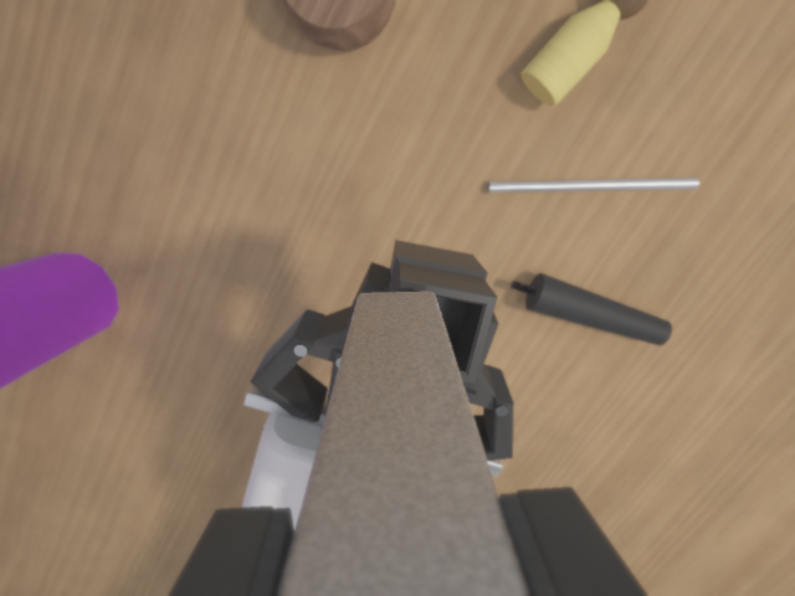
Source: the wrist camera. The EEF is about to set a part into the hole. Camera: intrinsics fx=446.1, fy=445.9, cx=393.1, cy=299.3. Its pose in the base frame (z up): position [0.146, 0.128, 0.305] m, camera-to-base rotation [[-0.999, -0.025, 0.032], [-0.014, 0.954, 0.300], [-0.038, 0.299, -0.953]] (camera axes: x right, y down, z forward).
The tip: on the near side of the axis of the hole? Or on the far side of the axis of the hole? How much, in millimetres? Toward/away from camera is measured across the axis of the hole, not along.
5.5 mm to the near side

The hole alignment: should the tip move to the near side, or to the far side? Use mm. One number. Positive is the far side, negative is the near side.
+5.5

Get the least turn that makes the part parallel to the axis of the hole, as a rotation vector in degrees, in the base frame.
[0, 0, 0]

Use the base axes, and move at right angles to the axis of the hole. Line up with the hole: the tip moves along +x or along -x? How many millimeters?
11.5 mm -x

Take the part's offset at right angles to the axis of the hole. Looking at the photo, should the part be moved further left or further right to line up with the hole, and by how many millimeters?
Further right, 10.7 mm

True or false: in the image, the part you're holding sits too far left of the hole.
True

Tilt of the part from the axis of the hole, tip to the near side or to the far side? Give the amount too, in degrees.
0°

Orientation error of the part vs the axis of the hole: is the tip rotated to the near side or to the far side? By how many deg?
0°

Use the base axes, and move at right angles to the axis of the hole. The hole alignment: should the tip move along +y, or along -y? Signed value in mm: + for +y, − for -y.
+3.7

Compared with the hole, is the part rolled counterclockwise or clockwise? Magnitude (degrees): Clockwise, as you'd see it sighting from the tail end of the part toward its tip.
12° counterclockwise

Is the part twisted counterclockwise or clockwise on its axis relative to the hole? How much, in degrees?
12° counterclockwise

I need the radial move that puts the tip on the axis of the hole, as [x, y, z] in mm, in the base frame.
[-11.5, 3.7, -0.4]
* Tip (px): (397, 328)
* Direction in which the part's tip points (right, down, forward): [0.00, -0.30, 0.96]
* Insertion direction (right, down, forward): [0.00, -0.30, 0.95]
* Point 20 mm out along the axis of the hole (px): (446, 365)
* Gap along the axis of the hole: 6.0 mm
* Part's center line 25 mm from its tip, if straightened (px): (398, 372)
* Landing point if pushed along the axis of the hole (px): (397, 320)
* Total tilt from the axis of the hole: 0°
